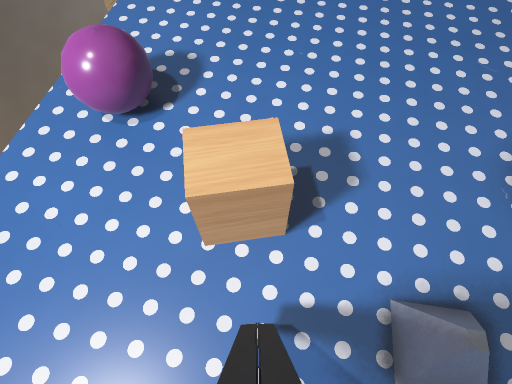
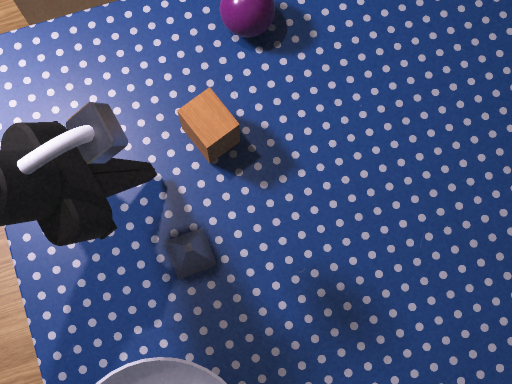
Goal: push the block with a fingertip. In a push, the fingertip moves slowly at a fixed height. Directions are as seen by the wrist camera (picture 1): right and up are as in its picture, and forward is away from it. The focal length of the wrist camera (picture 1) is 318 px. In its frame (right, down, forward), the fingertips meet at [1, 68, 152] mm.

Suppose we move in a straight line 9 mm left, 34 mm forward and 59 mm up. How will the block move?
It slides along with almost no turn.

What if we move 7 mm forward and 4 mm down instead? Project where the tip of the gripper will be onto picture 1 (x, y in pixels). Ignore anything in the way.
[257, 336]

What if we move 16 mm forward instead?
[257, 320]

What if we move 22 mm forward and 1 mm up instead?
[257, 315]

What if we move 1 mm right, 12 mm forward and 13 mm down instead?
[260, 348]
